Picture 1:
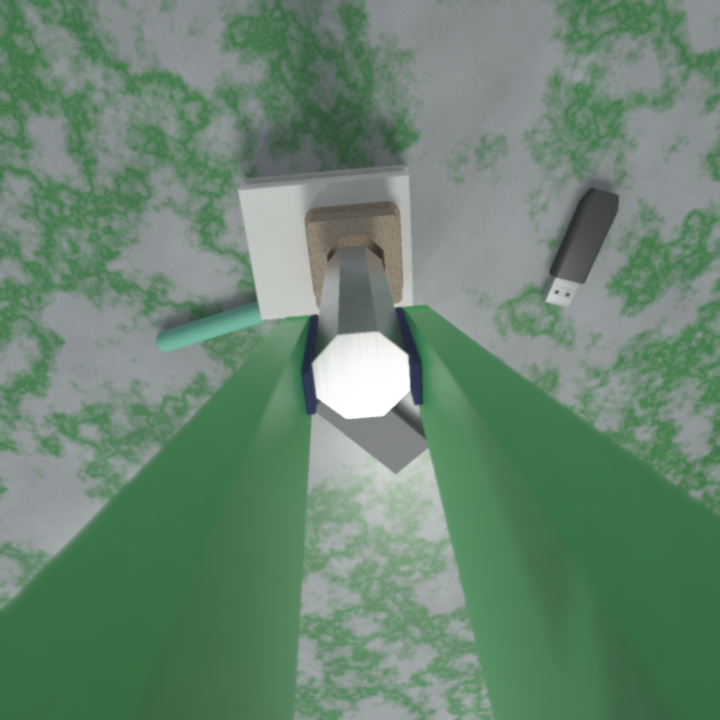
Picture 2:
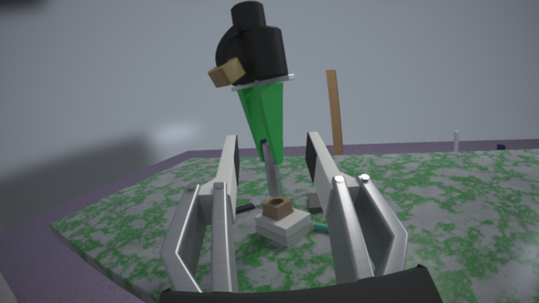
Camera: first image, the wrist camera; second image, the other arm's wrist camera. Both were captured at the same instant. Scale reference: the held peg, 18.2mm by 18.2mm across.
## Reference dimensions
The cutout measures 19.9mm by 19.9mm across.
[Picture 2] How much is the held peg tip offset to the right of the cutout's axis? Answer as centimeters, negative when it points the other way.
0.1
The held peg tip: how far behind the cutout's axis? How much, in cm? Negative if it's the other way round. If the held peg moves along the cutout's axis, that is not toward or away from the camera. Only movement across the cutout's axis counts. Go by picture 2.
-0.1
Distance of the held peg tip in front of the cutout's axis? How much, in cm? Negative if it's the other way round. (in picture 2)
0.1
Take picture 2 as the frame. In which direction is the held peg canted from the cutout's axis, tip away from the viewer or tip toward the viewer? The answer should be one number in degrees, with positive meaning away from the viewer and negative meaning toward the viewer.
0
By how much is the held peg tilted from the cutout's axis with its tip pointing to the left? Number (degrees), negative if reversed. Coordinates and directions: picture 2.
0
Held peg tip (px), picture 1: (354, 273)
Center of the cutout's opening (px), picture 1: (356, 264)
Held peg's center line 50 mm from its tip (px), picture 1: (358, 331)
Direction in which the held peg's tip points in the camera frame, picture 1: [-0.03, -0.43, 0.90]
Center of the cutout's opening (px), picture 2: (276, 201)
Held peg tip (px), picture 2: (275, 194)
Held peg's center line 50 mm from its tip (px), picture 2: (271, 160)
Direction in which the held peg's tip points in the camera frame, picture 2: [0.13, 0.97, 0.22]
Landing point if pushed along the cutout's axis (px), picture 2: (276, 201)
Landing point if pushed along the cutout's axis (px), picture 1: (354, 264)
